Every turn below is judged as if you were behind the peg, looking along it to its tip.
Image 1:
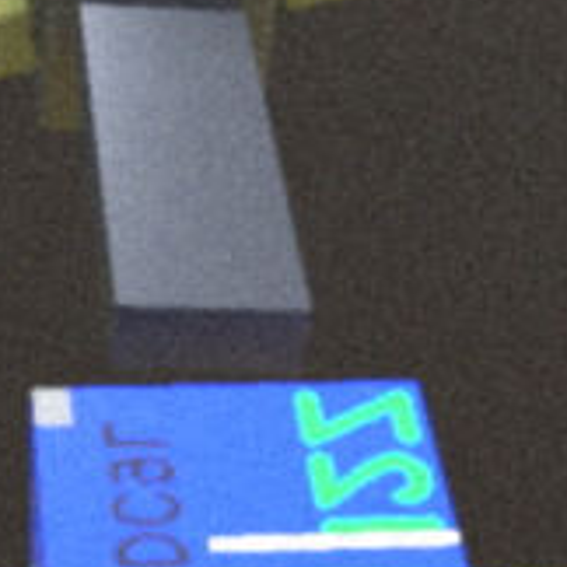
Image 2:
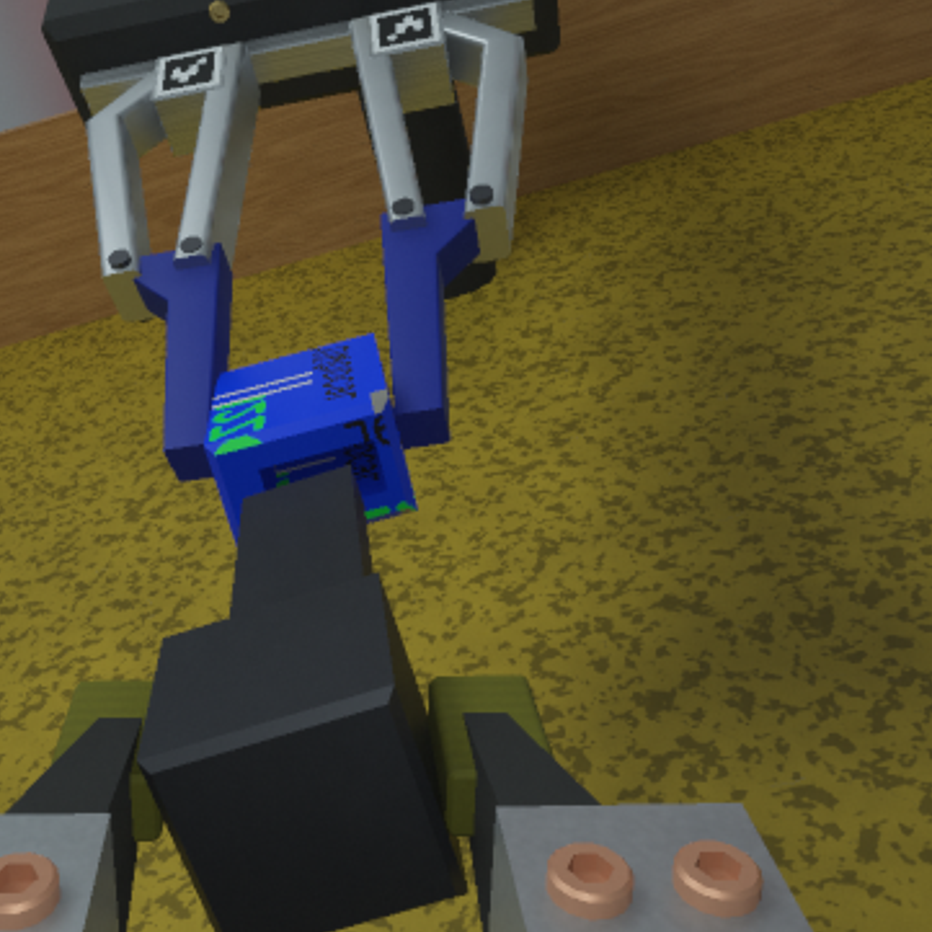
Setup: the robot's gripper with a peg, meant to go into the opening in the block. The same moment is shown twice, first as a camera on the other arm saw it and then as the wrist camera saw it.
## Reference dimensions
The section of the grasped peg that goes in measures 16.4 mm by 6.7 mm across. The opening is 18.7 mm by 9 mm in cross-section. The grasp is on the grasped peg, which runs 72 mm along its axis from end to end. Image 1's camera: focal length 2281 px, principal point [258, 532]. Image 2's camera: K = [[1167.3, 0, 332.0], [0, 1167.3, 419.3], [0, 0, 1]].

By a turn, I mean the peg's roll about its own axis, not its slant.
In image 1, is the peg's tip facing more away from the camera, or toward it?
toward
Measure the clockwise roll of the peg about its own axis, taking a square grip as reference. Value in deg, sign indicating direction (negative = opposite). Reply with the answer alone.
-18
